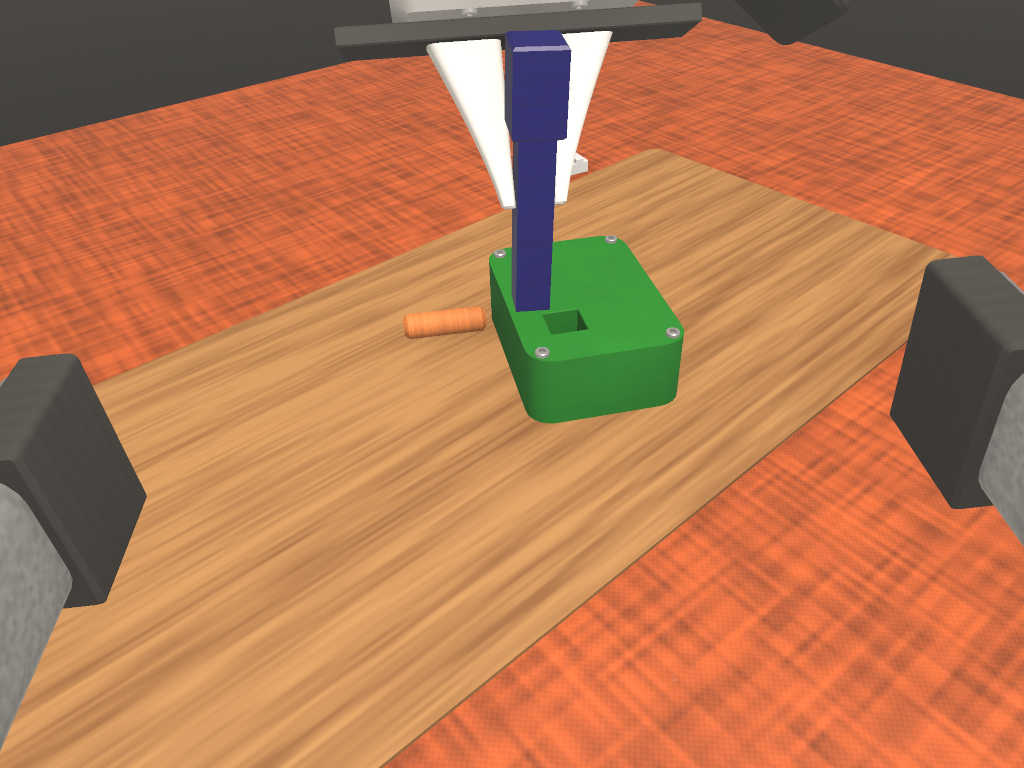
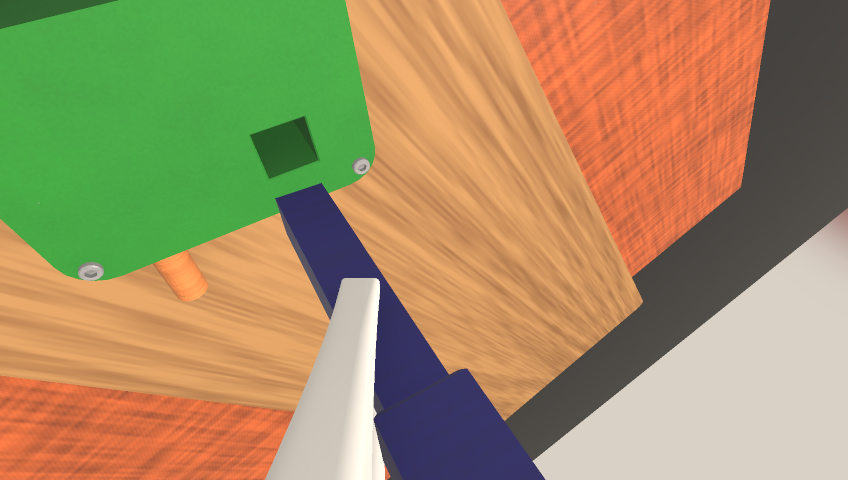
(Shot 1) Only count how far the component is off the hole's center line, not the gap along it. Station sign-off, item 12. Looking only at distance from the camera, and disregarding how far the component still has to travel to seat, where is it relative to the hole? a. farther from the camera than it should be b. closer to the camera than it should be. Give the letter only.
b
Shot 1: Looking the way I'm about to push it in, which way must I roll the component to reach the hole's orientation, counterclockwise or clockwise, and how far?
Counterclockwise, 4.8°.
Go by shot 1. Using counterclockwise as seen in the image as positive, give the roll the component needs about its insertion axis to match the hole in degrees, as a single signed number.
4.8
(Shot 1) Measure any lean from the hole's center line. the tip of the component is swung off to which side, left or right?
left
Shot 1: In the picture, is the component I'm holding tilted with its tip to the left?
Yes
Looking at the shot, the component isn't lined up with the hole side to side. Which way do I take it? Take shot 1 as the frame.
Right
